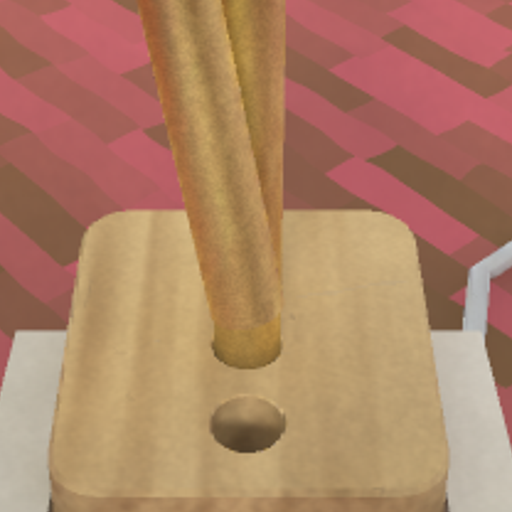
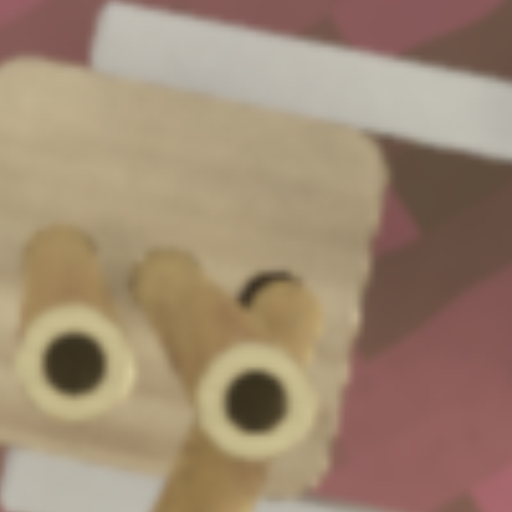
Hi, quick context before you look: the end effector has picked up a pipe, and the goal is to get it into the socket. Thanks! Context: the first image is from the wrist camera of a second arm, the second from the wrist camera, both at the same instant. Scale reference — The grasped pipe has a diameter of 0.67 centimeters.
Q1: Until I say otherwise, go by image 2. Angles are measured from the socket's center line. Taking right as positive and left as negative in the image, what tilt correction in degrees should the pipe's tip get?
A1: -10°
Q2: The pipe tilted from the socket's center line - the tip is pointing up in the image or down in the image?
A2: Up
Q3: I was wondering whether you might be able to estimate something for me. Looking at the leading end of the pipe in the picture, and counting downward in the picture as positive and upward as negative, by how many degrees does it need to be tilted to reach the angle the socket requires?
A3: +9°
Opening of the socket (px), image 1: [247, 422]
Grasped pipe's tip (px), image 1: [247, 307]
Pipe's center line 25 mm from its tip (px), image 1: [190, 53]
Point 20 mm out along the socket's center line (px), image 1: [247, 259]
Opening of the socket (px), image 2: [273, 306]
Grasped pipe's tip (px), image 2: [287, 316]
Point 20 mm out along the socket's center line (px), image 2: [291, 321]
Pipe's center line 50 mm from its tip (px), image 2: [222, 465]
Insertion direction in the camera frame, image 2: [0.00, 0.04, 1.00]
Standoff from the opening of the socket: 14.5 mm
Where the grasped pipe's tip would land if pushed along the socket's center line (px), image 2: [274, 306]
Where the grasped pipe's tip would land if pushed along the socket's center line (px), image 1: [247, 422]
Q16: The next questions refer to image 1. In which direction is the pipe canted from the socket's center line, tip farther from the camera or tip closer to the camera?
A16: Closer
